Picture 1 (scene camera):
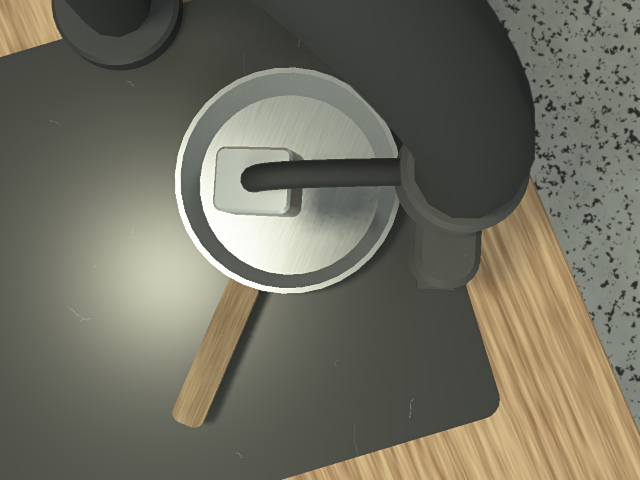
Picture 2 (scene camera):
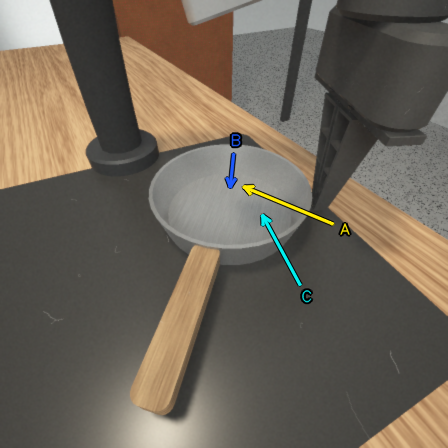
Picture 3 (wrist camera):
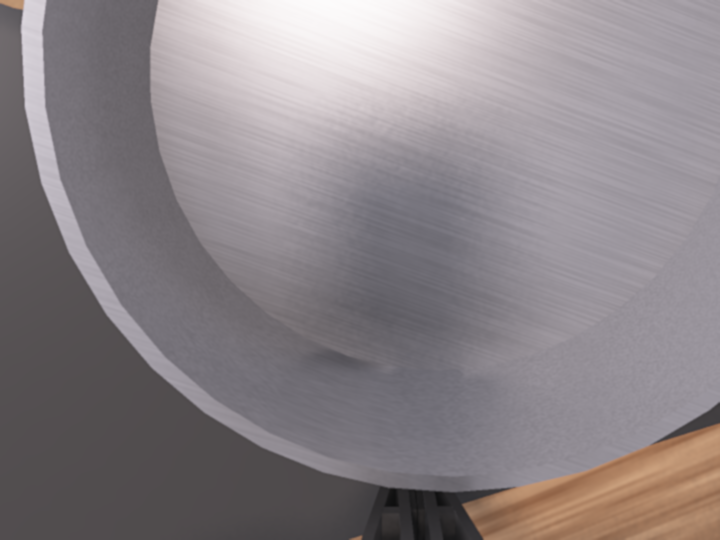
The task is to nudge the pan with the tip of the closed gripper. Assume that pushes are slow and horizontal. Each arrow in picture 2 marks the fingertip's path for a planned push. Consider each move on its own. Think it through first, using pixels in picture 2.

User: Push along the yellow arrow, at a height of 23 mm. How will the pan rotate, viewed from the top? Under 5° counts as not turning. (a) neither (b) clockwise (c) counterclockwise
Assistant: Center of mass: [227, 208]
Path: [332, 223] to [244, 187]
Looking along the push, its line passes 26 mm right of the center of mass.
Pushing on the right turns it counterclockwise.
Answer: c

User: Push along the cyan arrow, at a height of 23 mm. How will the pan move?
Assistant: Center of mass: [227, 208]
Path: [299, 284] to [262, 215]
Looking along the push, its line passes 25 mm right of the center of mass.
Pushing on the right turns it counterclockwise.
Answer: It slides, and turns counterclockwise by about 10° (seen from above).
